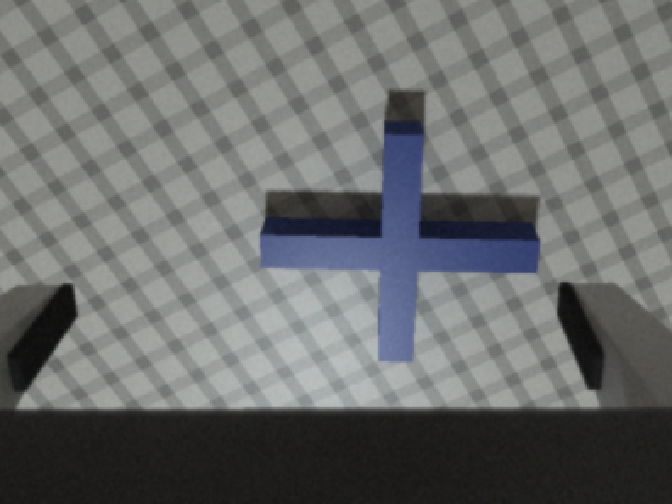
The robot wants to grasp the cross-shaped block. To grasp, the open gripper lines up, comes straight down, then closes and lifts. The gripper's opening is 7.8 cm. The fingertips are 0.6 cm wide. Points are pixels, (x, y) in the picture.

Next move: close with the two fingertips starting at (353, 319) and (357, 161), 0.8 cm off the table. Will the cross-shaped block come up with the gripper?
Yes
